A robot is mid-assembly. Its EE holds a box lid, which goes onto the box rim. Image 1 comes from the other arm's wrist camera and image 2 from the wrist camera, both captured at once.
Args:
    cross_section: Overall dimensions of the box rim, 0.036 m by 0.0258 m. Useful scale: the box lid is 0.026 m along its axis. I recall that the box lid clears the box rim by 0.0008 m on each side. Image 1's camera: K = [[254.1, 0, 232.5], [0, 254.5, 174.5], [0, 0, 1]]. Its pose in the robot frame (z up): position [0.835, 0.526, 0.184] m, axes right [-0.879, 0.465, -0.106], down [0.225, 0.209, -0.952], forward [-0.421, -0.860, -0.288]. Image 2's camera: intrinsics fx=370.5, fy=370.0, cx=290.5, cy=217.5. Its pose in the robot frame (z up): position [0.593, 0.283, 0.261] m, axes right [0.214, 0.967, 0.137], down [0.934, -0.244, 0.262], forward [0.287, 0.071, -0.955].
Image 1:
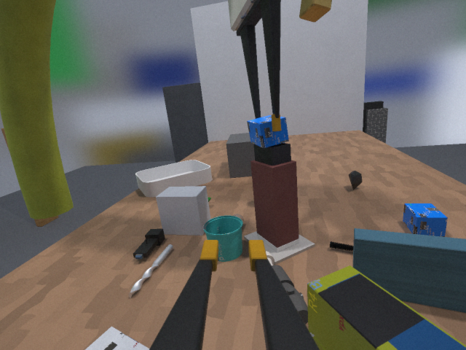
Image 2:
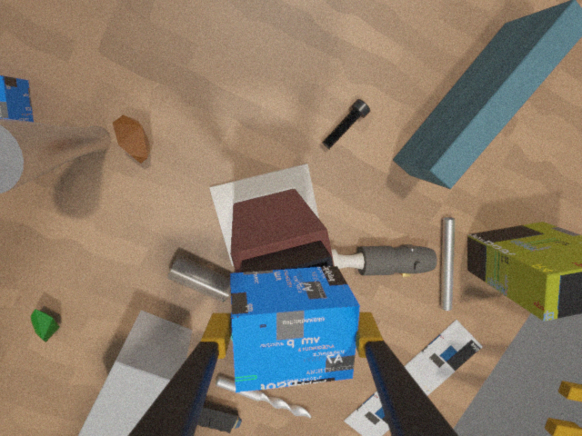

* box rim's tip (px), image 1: (271, 144)
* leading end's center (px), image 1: (268, 141)
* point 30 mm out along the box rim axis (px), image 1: (269, 117)
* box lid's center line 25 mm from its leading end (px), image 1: (265, 120)
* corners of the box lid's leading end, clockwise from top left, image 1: (250, 142), (273, 136), (288, 141), (263, 148)
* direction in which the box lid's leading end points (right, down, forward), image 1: [0.21, 0.92, 0.34]
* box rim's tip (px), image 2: (294, 296)
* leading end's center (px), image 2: (284, 303)
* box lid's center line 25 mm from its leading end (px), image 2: (295, 346)
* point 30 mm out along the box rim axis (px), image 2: (307, 340)
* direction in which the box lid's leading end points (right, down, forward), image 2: [-0.16, -0.37, 0.92]
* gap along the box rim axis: 2.4 mm
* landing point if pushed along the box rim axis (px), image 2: (283, 300)
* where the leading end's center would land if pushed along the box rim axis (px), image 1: (269, 143)
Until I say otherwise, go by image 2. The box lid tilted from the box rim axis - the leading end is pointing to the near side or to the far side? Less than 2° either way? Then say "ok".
near side
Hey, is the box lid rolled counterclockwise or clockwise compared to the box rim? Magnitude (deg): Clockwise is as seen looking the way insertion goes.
clockwise, 12°
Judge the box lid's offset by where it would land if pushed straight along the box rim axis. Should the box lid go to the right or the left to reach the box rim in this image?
The right
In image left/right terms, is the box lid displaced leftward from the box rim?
Yes
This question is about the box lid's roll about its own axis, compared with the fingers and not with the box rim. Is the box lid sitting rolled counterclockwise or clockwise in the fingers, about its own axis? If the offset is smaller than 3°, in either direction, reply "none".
none
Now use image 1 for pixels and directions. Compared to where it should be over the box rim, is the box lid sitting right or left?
left
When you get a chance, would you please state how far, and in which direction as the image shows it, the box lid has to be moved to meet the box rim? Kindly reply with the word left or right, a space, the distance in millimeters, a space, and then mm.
right 2.8 mm
